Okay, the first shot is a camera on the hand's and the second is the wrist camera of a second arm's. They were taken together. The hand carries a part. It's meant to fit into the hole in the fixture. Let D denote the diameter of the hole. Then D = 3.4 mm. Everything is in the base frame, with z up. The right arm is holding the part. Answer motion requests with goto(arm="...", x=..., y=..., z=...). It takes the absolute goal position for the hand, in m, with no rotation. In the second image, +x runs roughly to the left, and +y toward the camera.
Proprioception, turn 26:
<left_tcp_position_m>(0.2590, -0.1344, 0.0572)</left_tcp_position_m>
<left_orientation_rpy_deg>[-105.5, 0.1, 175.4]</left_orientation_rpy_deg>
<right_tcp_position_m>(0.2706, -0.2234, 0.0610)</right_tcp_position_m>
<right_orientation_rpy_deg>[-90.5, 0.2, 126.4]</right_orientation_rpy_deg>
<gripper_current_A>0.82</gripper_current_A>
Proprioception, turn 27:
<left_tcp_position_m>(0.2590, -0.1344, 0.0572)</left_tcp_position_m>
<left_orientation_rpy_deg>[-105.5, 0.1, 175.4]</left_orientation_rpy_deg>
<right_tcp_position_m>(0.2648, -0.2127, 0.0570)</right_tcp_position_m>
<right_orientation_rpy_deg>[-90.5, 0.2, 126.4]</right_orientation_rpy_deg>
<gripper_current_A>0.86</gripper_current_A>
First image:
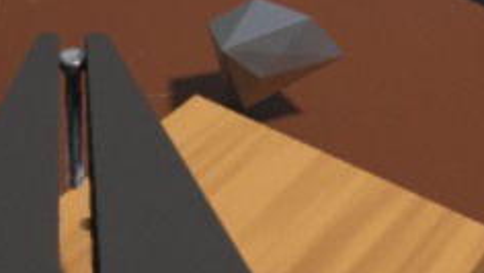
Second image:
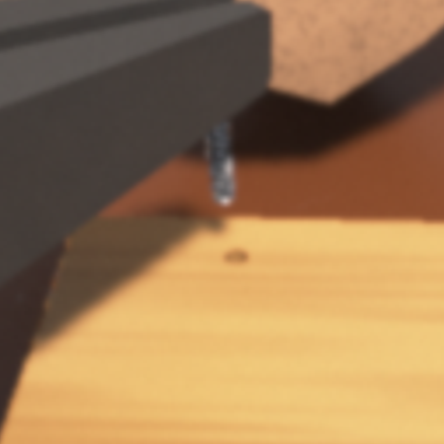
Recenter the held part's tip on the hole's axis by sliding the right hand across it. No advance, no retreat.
goto(arm="right", x=0.2635, y=-0.2106, z=0.0570)
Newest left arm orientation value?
[-105.5, 0.1, 175.4]
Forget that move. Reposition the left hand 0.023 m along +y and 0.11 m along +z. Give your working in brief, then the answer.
Now at (0.2590, -0.1344, 0.0572)
Move by (0.0000, 0.0230, 0.1100)
x: 0.2590 + 0.0000 = 0.2590
y: -0.1344 + 0.0230 = -0.1114
z: 0.0572 + 0.1100 = 0.1672
Answer: goto(arm="left", x=0.2590, y=-0.1114, z=0.1672)
